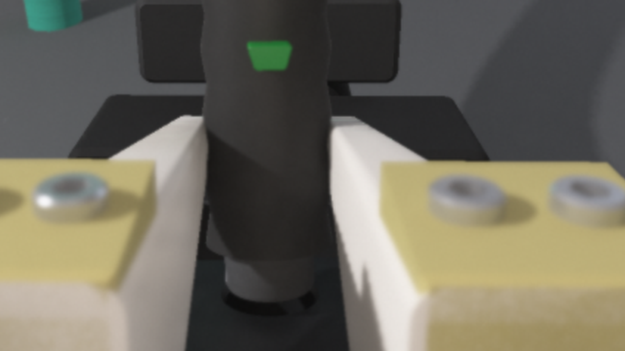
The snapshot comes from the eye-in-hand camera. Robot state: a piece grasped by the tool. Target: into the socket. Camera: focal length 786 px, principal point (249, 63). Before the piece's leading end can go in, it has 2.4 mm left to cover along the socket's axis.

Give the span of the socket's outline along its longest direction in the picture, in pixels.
88 px

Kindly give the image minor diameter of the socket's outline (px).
38 px

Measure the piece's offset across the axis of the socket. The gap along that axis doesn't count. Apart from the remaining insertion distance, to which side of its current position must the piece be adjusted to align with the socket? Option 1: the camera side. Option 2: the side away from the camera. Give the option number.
2

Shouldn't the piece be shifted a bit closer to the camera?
No

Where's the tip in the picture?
(270, 283)

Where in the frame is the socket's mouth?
(270, 293)

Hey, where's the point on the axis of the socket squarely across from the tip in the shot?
(269, 277)

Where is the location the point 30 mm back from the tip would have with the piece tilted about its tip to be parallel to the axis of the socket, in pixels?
(267, 66)

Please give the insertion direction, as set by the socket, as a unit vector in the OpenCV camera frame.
[0.02, 0.99, 0.15]

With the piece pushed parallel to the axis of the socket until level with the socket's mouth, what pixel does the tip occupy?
(270, 299)
